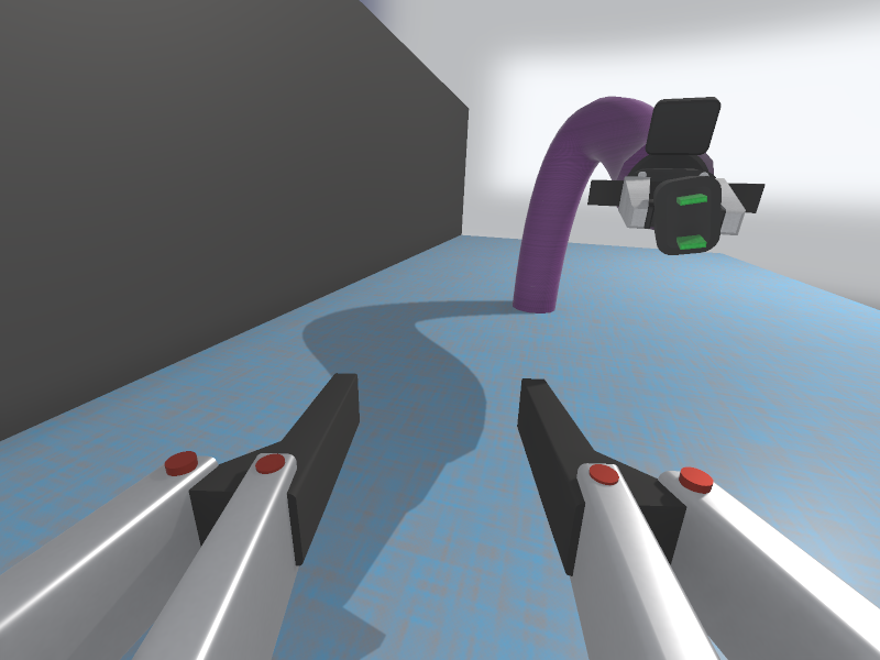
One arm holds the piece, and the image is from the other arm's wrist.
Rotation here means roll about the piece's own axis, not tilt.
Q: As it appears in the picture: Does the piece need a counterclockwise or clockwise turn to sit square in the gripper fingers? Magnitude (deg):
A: Clockwise, 13 deg
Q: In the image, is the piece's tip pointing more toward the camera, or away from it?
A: Toward
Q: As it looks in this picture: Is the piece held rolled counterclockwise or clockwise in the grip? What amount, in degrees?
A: Counterclockwise, 13 deg
